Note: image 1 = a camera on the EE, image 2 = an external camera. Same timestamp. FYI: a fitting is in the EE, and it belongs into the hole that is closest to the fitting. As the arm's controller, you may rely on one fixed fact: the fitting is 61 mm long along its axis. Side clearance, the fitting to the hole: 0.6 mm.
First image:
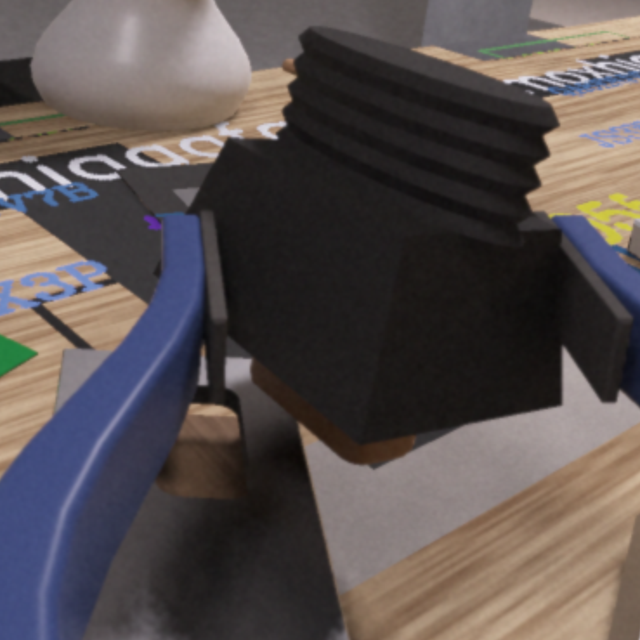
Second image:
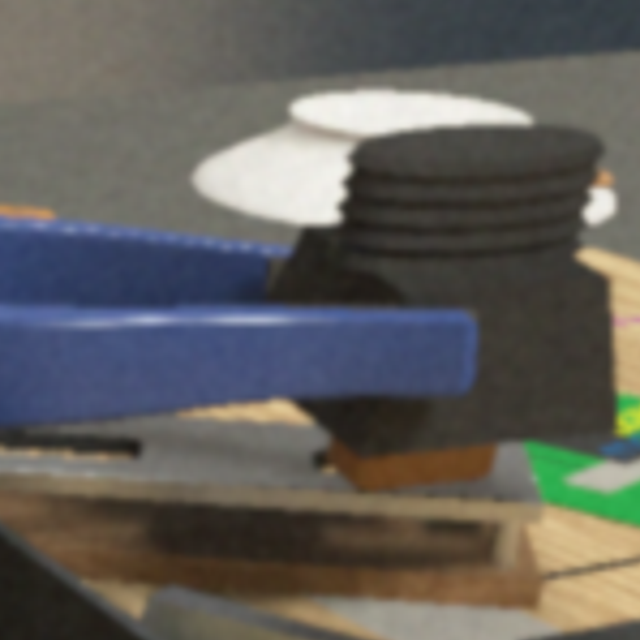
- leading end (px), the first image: (325, 413)
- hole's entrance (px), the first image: (199, 436)
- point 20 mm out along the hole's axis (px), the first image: (210, 331)
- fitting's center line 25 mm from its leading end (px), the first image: (361, 276)
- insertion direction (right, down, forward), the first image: [-0.07, 0.94, 0.33]
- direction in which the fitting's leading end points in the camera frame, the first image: [-0.19, 0.95, 0.25]
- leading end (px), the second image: (408, 469)
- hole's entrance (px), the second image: (395, 465)
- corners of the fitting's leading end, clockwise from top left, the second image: (321, 460), (452, 446), (494, 477), (361, 492)
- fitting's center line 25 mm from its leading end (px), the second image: (436, 339)
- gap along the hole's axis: 5.5 mm
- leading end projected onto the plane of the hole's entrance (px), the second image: (404, 498)
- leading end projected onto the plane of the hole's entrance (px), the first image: (321, 441)

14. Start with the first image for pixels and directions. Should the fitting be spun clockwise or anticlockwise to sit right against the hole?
clockwise

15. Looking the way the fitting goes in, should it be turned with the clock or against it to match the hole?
With it

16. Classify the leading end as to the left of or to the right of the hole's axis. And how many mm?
20.1 mm right

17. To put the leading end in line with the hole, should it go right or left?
left

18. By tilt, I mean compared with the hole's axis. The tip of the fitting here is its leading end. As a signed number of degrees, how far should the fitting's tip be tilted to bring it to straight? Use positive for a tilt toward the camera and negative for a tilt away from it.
-5°

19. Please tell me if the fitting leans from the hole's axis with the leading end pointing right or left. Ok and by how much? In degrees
6 degrees left

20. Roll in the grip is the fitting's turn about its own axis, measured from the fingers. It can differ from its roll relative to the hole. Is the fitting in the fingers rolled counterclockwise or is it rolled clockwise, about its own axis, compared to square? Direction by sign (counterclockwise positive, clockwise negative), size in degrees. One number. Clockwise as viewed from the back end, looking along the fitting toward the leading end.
31

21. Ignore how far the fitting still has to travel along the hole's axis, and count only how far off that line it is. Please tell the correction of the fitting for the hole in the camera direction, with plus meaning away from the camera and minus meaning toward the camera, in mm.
-4.2 mm

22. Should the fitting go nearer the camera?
Yes
